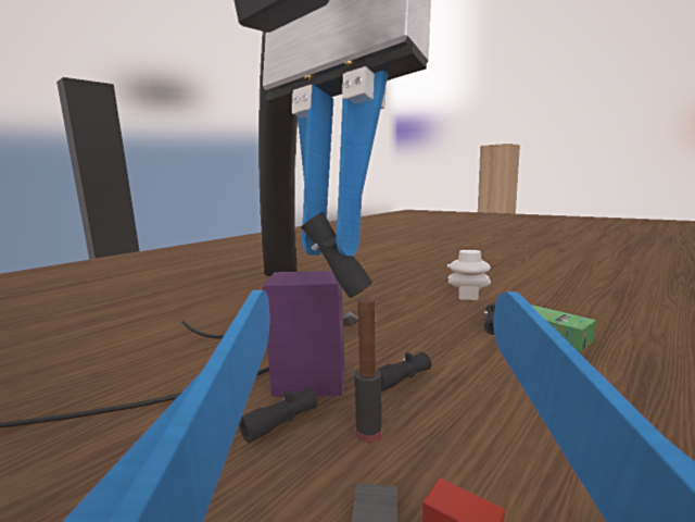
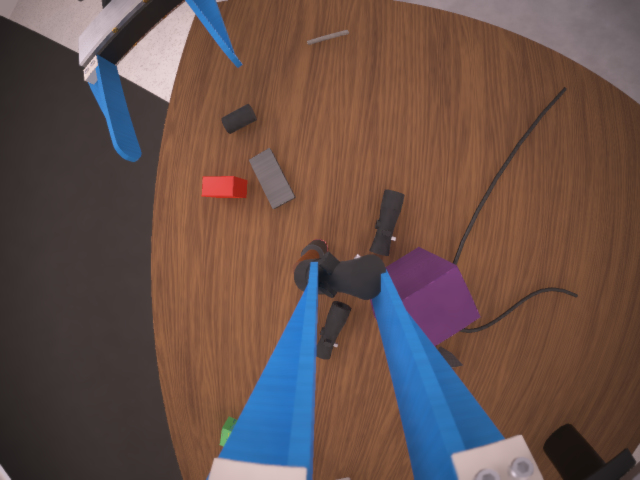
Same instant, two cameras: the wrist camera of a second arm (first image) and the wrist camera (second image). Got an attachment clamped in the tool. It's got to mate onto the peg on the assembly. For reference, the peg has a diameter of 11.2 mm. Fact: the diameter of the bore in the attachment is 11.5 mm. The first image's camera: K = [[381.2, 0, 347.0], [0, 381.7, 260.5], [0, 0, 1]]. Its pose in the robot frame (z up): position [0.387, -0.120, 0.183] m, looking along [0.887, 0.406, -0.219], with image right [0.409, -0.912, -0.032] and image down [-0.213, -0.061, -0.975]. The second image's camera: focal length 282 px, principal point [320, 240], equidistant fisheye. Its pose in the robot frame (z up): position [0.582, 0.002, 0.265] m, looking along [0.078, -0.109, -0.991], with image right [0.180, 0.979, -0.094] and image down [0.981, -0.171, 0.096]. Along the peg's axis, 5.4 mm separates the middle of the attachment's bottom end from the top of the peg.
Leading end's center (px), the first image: [361, 290]
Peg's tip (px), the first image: [366, 299]
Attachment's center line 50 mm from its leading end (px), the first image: [318, 228]
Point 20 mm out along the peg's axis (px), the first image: [365, 270]
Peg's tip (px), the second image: [301, 270]
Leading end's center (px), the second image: [309, 275]
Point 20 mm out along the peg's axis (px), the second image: [295, 277]
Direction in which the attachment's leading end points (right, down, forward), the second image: [-0.45, 0.10, 0.89]
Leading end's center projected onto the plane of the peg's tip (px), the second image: [310, 273]
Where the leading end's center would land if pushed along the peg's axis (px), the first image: [361, 297]

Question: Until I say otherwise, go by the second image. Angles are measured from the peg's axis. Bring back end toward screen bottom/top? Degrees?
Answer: Toward screen bottom, 11°

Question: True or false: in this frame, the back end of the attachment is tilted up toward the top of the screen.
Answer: True

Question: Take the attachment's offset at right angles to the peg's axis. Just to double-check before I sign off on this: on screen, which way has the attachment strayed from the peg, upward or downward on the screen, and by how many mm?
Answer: Downward, 2.2 mm

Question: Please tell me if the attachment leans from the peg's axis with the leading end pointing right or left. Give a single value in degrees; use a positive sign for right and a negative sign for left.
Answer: -32

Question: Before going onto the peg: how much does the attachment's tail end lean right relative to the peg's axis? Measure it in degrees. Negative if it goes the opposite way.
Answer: +32
